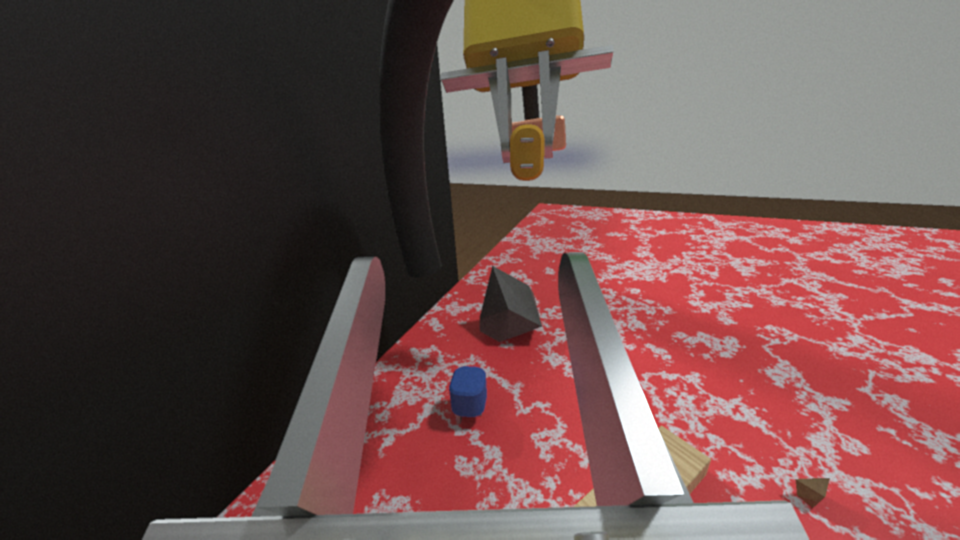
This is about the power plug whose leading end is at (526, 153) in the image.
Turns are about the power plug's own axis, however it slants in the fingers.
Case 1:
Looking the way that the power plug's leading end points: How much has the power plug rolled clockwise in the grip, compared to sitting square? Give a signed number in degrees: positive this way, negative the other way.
-4
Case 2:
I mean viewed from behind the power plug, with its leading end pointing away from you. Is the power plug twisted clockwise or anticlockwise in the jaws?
Anticlockwise
